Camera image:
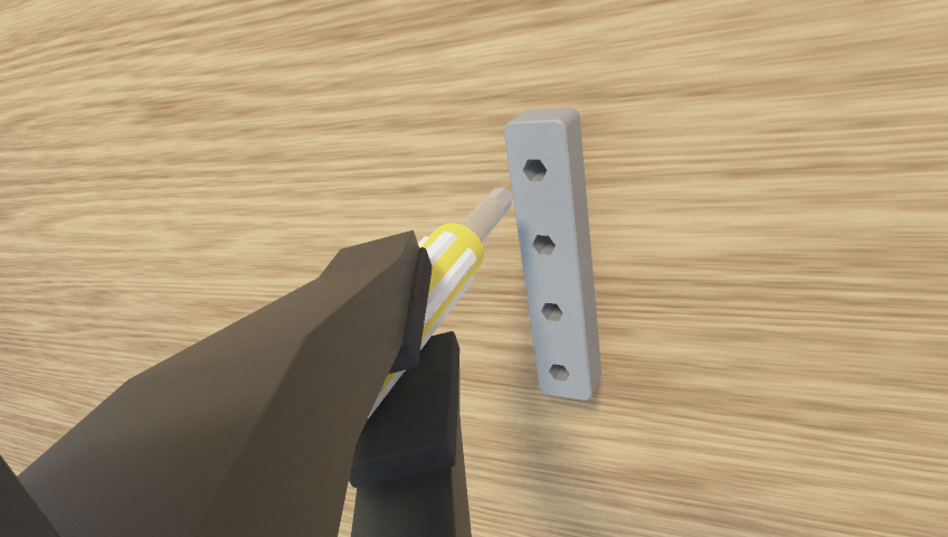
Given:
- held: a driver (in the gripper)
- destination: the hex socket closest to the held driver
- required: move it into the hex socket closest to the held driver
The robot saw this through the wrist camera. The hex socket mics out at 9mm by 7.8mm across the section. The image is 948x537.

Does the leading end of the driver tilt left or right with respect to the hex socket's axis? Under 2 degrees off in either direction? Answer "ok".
Left
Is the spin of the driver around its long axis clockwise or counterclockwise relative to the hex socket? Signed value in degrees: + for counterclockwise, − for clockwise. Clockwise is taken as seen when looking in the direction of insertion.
6
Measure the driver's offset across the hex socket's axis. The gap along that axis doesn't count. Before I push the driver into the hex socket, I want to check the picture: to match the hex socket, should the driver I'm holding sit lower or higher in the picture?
higher
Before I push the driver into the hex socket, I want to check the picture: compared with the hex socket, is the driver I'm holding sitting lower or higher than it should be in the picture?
lower
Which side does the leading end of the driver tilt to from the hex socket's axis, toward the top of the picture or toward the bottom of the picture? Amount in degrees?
1 degree up
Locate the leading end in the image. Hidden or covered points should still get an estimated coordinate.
(503, 197)
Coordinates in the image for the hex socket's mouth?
(534, 170)
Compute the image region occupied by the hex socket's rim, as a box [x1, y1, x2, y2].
[523, 159, 546, 181]
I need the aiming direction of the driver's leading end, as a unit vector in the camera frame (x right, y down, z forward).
[0.38, -0.48, 0.80]
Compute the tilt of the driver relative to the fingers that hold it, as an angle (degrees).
23
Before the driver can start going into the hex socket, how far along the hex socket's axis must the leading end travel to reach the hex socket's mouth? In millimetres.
16.6 mm
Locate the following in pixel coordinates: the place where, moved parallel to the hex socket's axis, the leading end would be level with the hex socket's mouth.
(521, 180)
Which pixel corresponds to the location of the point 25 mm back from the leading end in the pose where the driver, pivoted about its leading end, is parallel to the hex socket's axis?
(470, 227)
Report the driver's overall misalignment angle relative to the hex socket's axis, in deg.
3
